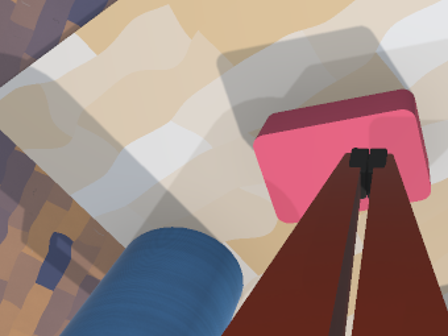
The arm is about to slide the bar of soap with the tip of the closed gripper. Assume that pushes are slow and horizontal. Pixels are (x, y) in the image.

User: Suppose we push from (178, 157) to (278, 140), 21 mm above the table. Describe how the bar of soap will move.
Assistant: It slides, and turns clockwise by about 10° (seen from above).
